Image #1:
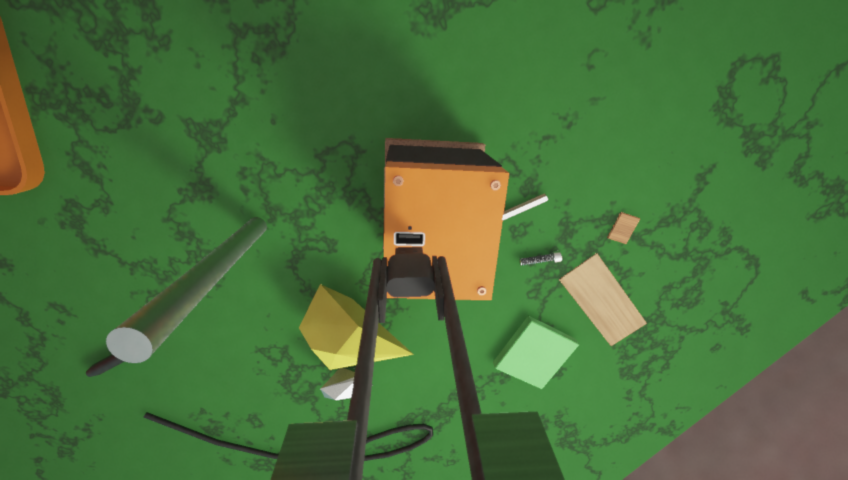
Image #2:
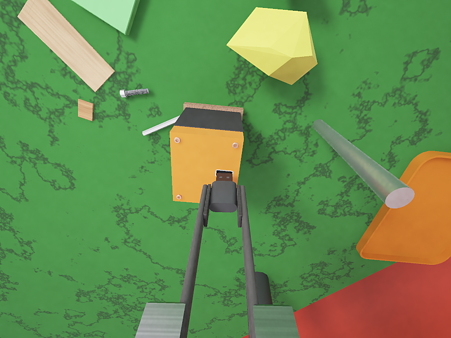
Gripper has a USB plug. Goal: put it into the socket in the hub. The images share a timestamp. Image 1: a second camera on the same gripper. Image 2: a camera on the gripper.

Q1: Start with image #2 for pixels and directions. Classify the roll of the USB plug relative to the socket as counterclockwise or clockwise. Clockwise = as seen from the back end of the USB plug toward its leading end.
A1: counterclockwise
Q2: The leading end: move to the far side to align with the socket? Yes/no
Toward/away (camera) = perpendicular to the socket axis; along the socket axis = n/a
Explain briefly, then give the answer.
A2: Image #2: leading end at (224, 175), socket at (224, 173)
Image #1: leading end at (409, 251), socket at (409, 238)
Let g be the gap along the axis, d the offset away from image #2's camera, and s the offset to the right in image #2
s ≈ 0.3 mm
In image #2 it looks 1.3 mm out along the axis: 0.53 g + 0.85 d = 1.3
In image #1 it looks 5.5 mm out along the axis: 0.37 g - 0.93 d - 0.03 s = 5.5
Solving: g = 7.3 mm, d = -3.0 mm
=> yes
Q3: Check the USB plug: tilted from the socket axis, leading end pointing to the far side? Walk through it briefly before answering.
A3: Leading end at (224, 175)
30 mm back along its center line: (223, 202)
If it were straight, that would be at (223, 200)
The difference has a component of 1.3 px to the far side
At about 1.22 px/mm, that's 1.3 / 1.22 = 1.1 mm
Its back end leans asin(1.1 / 30) = 2° that way, so its leading end points to the near side
=> no
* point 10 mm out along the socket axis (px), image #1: (409, 247)
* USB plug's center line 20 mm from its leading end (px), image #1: (409, 269)
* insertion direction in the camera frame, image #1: [-0.05, -0.37, 0.93]
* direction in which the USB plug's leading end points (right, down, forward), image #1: [-0.05, -0.34, 0.94]
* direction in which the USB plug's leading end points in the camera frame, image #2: [0.02, -0.54, 0.84]
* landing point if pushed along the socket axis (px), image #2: (224, 170)
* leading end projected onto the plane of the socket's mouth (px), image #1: (408, 245)
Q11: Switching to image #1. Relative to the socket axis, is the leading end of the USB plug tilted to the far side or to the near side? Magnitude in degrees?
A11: 2° to the far side
